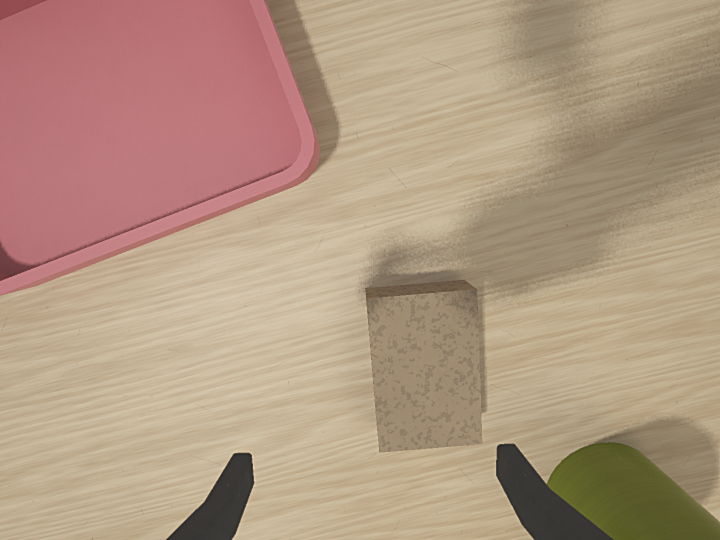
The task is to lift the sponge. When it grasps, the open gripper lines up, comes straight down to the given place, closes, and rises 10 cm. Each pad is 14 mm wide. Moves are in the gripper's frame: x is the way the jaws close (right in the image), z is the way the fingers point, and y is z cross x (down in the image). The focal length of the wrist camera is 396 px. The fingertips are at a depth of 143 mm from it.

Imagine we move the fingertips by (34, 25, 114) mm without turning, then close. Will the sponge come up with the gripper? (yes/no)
yes

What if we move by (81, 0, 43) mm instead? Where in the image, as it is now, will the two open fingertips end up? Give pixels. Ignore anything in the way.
(448, 402) and (635, 396)

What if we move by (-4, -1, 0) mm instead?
(242, 468) and (485, 460)

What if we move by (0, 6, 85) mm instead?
(291, 380) and (444, 375)

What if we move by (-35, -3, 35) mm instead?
(194, 413) and (391, 406)
